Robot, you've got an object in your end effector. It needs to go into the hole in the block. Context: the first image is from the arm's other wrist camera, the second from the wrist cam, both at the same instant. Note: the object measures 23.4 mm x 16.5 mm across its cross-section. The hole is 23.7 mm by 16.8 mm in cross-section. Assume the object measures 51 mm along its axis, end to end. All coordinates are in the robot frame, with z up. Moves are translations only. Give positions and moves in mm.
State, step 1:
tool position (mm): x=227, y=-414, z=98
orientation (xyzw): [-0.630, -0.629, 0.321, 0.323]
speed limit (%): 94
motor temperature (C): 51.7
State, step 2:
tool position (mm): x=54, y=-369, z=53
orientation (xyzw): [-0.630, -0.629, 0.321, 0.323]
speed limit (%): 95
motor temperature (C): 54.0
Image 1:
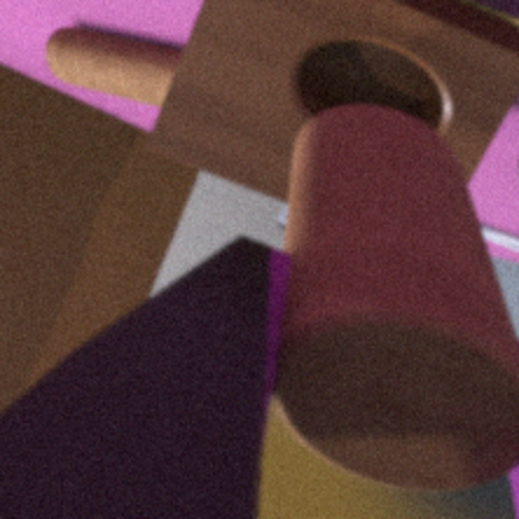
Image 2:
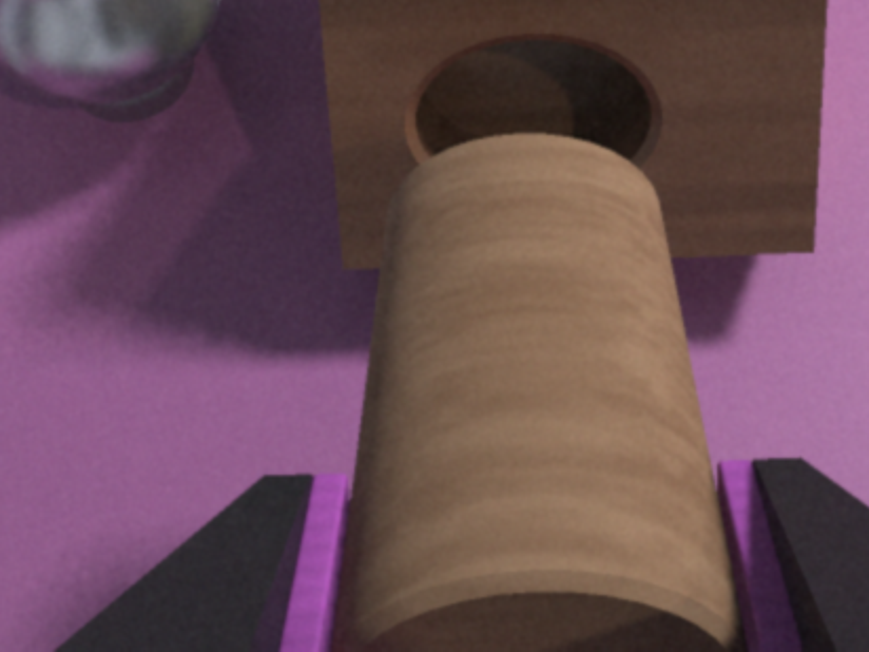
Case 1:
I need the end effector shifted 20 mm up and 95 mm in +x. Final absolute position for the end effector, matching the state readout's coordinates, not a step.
x=149, y=-369, z=73
